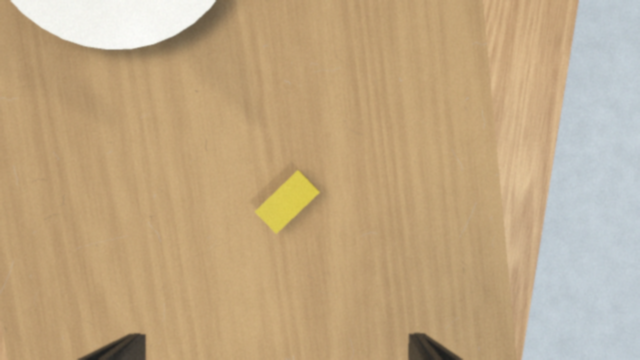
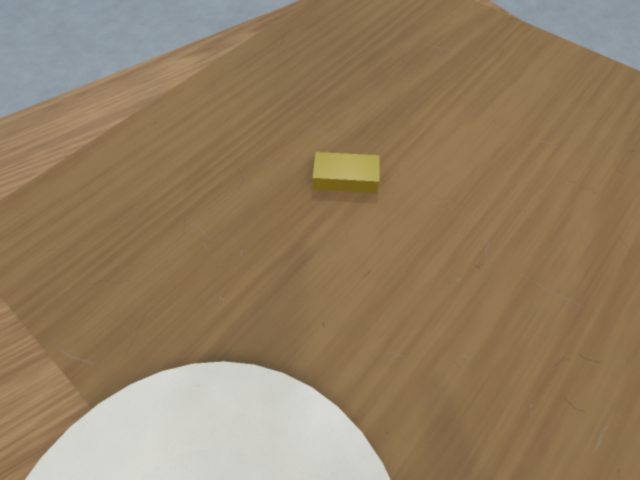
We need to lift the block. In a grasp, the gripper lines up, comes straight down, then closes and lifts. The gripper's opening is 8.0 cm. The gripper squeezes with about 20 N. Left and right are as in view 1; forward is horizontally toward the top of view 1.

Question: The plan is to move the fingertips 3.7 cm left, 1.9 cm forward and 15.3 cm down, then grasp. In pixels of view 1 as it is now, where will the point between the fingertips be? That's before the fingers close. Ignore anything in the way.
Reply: (252, 211)

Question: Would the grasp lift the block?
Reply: No

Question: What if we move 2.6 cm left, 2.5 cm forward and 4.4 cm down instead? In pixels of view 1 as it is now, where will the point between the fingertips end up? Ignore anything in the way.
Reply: (229, 234)

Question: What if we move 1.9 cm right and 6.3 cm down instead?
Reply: (329, 274)

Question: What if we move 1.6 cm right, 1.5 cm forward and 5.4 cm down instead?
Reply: (323, 250)

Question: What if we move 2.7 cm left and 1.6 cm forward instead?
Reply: (188, 294)

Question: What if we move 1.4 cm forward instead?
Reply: (278, 301)

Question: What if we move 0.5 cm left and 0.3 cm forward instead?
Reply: (261, 335)
